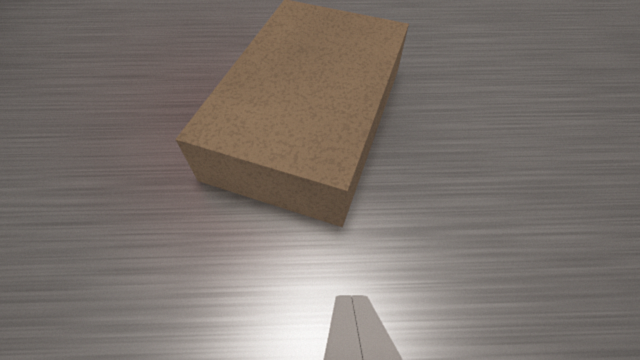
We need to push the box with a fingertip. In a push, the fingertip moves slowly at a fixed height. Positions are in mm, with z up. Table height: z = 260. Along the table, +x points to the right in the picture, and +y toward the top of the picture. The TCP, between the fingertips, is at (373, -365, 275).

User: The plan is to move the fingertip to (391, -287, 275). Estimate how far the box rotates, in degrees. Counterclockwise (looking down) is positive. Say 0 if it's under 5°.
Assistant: 0
